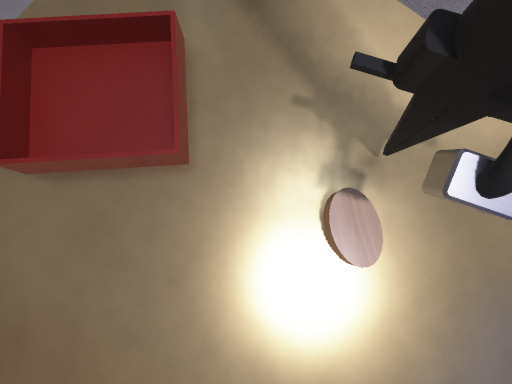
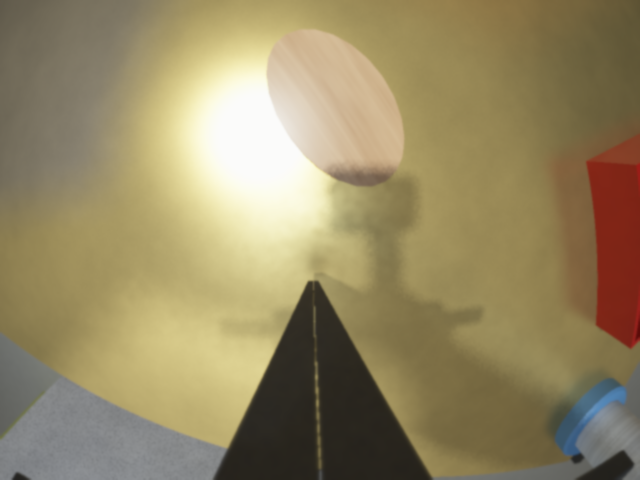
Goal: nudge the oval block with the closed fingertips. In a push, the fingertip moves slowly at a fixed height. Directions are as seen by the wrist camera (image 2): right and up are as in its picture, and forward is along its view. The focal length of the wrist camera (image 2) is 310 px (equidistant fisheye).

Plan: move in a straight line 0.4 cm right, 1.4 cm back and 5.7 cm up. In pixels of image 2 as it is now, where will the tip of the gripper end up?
(323, 148)

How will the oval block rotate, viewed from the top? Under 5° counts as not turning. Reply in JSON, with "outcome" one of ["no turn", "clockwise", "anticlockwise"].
{"outcome": "no turn"}

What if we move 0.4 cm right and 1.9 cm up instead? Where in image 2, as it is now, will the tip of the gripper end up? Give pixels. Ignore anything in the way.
(321, 244)

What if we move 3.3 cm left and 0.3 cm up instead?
(239, 279)

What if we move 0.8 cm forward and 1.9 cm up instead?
(313, 243)

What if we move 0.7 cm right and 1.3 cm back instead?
(330, 292)

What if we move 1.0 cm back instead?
(312, 290)

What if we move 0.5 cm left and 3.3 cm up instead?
(302, 210)
